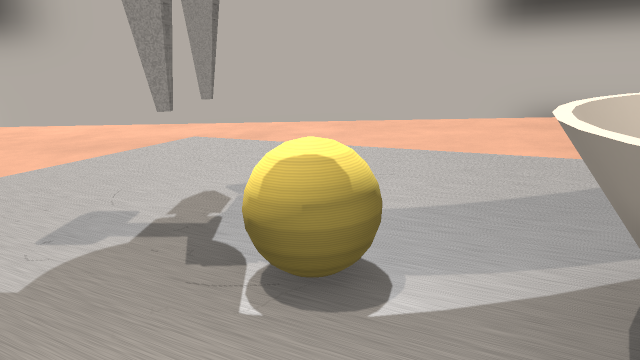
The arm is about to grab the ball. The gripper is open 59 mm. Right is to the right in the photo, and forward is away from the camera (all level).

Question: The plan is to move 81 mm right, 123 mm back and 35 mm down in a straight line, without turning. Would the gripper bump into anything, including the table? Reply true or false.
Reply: true
